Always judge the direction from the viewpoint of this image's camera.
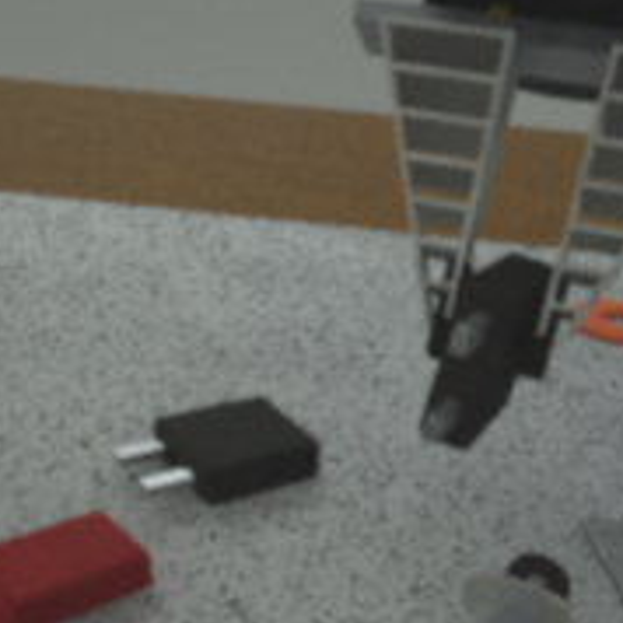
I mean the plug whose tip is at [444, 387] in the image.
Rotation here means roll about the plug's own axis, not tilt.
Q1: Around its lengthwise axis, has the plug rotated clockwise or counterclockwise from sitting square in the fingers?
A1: clockwise
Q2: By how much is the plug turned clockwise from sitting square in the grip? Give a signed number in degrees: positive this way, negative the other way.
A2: 7
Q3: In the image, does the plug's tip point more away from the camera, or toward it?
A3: toward
